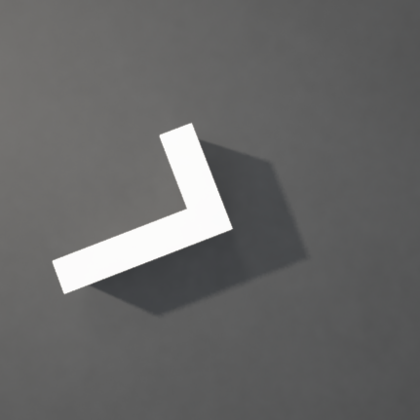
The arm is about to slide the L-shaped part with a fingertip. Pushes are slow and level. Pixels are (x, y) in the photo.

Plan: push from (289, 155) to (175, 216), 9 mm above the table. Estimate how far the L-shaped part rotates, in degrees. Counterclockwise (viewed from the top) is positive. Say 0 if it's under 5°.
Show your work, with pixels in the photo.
In the photo, it goes mostly left.
The center of mass is at (162, 221).
The push's line passes through the center of mass.
Pushing left, through the center of mass, slides it with almost no turn.
Answer: 0
